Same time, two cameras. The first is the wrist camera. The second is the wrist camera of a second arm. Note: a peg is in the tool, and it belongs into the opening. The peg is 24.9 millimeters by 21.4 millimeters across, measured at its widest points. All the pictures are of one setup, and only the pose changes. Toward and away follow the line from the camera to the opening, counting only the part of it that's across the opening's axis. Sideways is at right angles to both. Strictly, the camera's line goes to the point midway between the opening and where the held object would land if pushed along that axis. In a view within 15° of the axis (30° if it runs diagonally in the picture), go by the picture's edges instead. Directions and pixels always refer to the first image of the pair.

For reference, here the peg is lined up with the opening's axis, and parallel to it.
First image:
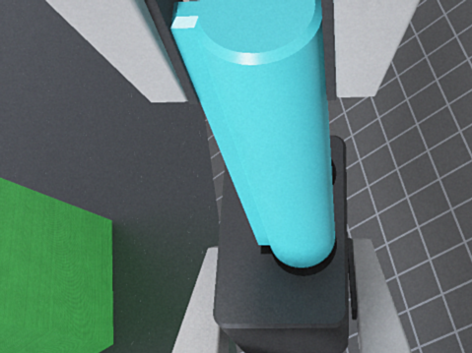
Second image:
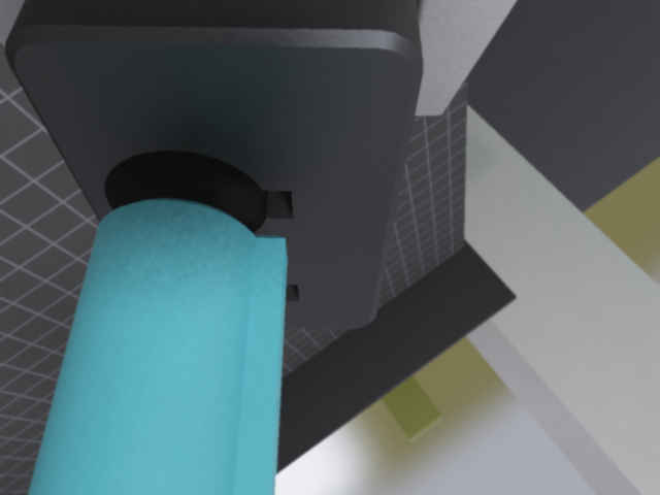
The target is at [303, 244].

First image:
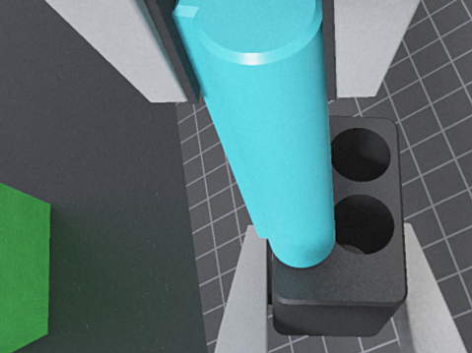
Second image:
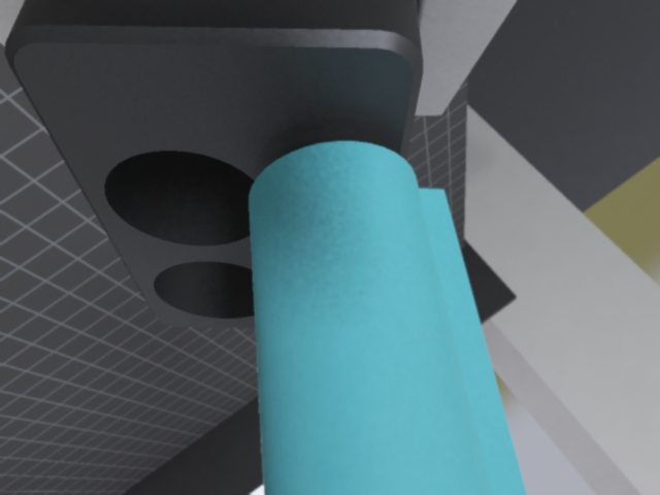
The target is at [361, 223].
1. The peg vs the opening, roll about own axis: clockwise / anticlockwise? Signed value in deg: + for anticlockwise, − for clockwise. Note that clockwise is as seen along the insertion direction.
-11.4
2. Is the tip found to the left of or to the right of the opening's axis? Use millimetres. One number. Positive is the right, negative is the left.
-18.1
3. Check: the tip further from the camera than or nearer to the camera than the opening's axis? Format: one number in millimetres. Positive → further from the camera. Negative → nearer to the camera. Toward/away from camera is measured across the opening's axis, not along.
-11.4
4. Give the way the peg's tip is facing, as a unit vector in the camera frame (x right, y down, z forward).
[0.05, 0.38, 0.92]
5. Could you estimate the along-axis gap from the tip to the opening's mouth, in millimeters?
2.7

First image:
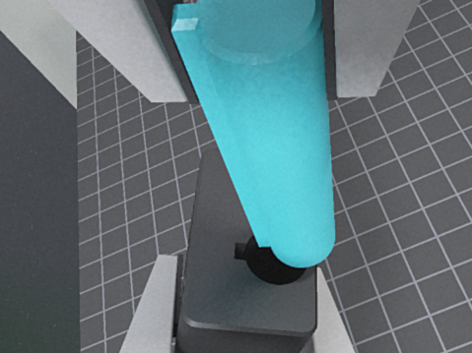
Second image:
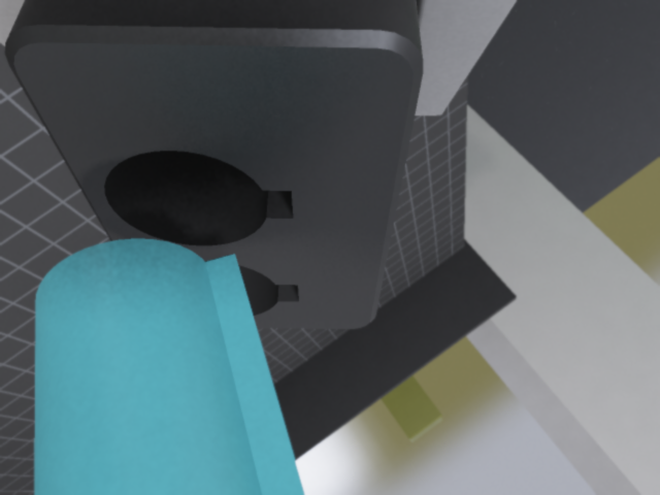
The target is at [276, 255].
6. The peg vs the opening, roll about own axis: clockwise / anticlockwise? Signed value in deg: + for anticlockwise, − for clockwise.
+2.3
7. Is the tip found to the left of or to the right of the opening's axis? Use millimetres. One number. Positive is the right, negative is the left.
+5.3
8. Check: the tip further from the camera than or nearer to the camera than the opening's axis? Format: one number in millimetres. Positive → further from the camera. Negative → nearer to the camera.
+2.1
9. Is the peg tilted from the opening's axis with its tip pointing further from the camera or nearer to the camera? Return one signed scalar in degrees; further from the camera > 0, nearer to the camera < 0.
+15.5
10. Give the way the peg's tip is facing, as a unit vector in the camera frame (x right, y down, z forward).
[0.05, 0.38, 0.92]
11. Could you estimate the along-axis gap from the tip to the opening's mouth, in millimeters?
13.9
